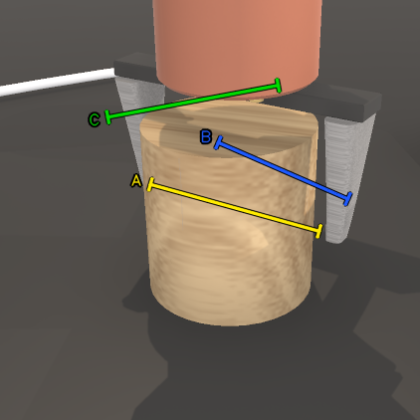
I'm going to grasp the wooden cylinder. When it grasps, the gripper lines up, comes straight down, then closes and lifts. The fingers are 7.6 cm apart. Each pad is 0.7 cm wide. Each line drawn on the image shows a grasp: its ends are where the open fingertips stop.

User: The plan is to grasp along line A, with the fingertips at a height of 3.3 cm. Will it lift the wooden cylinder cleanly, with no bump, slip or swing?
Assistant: Yes
